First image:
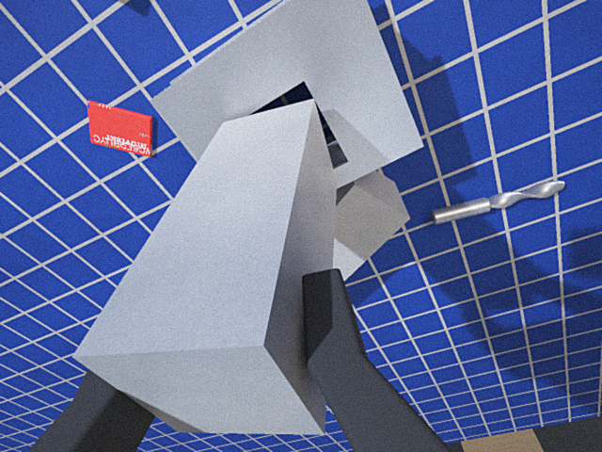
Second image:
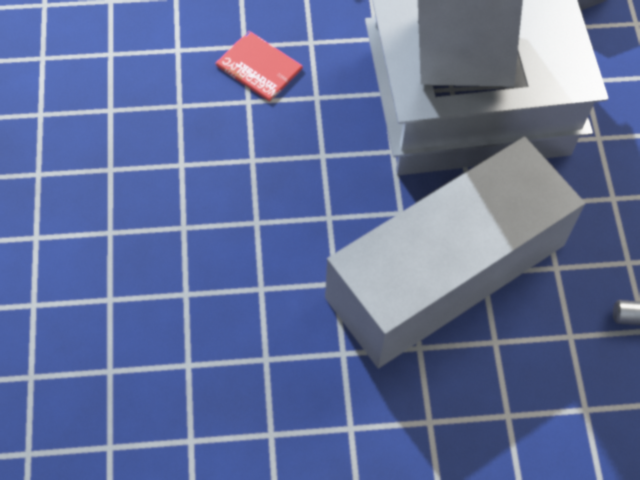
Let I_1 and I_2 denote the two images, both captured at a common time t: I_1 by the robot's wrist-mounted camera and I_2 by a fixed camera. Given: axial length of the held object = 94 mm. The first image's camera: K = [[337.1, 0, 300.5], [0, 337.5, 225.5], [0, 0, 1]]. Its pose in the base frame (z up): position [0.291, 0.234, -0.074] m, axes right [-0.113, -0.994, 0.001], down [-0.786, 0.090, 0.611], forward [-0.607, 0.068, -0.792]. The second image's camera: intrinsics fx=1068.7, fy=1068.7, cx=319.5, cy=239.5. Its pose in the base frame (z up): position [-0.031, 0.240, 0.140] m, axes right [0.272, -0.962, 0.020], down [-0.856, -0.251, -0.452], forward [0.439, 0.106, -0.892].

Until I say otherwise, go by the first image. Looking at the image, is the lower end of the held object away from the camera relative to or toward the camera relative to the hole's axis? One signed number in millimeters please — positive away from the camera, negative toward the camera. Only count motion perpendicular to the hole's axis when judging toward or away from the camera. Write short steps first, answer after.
The first image: tip at [282, 153], hole at [287, 147]
The second image: tip at [468, 47], hole at [472, 53]
Let g be the gap along the axis, d the offset away from the first image's camera, and s the offset to the right in the first image
s ≈ -1.7 mm
In the first image it looks 2.7 mm out along the axis: 0.42 g + 0.91 d + 0.01 s = 2.7
In the second image it looks 2.1 mm out along the axis: 0.61 g - 0.77 d - 0.19 s = 2.1
Solving: g = 4.2 mm, d = 1.0 mm
Final answer: 1.0
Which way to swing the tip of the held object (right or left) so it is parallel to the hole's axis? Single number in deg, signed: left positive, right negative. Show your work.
Tip at [282, 153]
50 mm back along its center line: [257, 240]
If it were straight, that would be at [275, 232]
The difference has a component of 17.8 px left
At about 3.55 px/mm, that's 17.8 / 3.55 = 5.0 mm
Its rear end leans asin(5.0 / 50) = 6° that way, so its tip points right
Final answer: 6
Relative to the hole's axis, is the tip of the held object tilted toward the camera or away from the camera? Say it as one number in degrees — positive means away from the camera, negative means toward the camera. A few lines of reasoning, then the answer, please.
If it were straight, the held object would be seen about 26° from end-on
It's seen about 31° from end-on
Its rear end leans 31 - 26 = 5° away from the camera, so its tip points toward the camera
Final answer: -5
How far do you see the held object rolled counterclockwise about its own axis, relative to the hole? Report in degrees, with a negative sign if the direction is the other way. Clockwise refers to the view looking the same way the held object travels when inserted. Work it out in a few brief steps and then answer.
Across its tip, its midline runs from [242, 162] to [326, 143]
Matched to the hole, that would run from [247, 171] to [322, 134]
So it's rolled about 14° clockwise
Final answer: -14
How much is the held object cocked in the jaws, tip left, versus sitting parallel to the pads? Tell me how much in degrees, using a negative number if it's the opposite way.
-7
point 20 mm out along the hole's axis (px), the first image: [285, 170]
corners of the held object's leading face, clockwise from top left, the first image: [223, 122], [314, 98], [336, 182], [257, 196]
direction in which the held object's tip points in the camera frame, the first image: [0.11, -0.66, 0.74]
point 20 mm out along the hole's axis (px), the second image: [480, 21]
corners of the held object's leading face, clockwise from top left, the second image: [425, 9], [516, 10], [514, 86], [420, 84]
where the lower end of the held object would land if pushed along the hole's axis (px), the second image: [467, 53]
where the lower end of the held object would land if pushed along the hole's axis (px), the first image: [283, 148]
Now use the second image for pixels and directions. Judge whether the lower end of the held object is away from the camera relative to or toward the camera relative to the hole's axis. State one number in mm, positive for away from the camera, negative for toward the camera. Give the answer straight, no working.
-0.6
